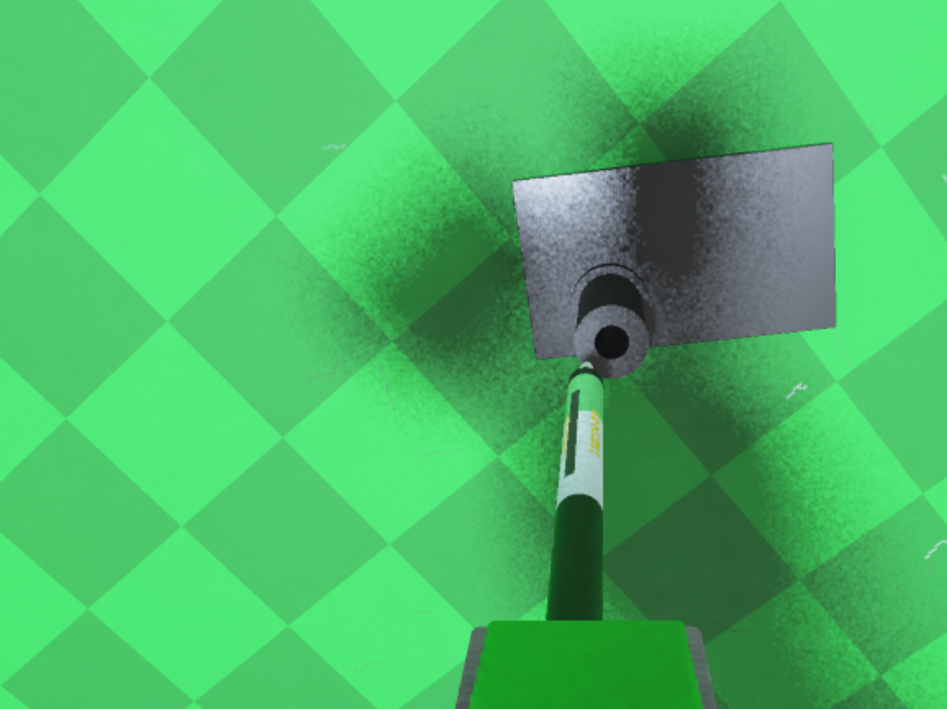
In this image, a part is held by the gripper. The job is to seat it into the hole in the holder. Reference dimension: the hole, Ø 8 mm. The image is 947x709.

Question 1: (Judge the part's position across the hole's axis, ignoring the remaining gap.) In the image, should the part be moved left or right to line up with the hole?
Right

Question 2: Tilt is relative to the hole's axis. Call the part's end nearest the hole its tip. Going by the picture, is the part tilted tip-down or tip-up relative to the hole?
tip-up

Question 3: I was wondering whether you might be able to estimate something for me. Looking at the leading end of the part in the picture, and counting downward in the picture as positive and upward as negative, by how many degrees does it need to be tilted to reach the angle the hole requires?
+4°

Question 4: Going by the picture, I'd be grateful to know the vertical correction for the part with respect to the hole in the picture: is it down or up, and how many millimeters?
Up, 1 mm

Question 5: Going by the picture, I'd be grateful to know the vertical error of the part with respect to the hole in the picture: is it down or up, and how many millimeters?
Down, 1 mm
